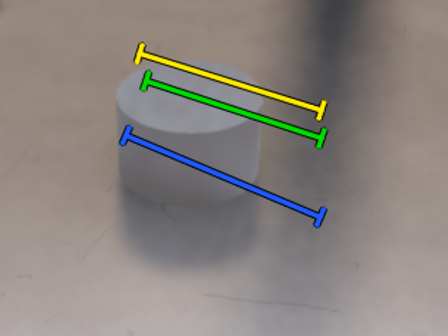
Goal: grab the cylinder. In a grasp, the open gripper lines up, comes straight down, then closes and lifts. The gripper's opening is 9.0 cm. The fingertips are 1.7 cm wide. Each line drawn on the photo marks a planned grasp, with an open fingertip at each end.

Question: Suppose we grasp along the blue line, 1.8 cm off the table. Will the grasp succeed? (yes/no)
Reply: no
